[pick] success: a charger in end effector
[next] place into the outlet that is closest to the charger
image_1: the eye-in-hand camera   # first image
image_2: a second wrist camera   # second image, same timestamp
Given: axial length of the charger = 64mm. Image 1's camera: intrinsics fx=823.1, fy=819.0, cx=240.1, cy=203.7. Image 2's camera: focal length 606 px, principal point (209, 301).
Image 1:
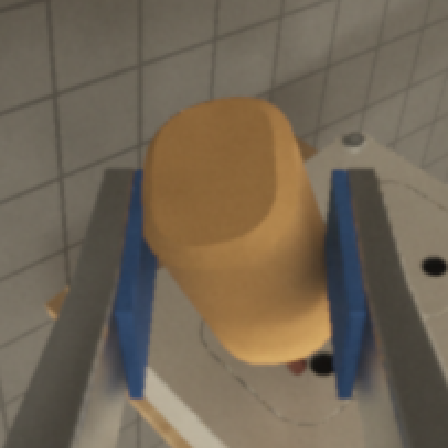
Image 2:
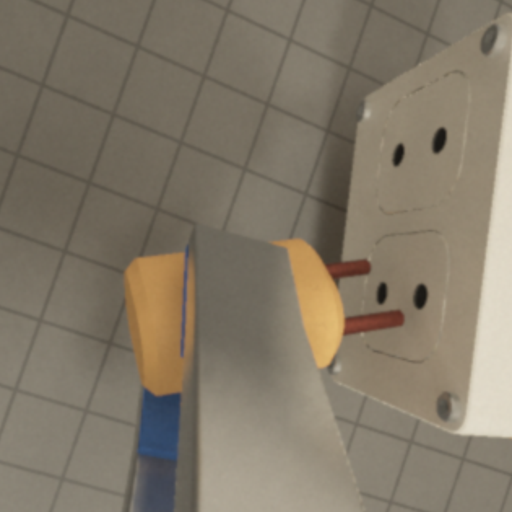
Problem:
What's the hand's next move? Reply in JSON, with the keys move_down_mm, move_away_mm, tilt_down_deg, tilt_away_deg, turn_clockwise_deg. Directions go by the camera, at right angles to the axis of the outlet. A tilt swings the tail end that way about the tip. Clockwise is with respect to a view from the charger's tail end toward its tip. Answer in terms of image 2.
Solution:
{"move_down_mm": 0.5, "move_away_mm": 0.3, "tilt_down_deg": -14, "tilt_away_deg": 1, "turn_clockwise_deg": -42}
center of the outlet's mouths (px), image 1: (293, 337)
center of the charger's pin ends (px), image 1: (294, 325)
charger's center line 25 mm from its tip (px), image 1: (269, 277)
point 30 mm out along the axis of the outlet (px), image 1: (286, 257)
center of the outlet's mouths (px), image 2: (399, 294)
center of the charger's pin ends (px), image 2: (384, 291)
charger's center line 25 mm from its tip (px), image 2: (292, 304)
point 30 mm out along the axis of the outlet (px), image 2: (290, 282)
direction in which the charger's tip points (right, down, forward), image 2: [0.97, -0.14, 0.22]
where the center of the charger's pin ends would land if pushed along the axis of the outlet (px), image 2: (400, 292)
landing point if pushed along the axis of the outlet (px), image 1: (295, 337)
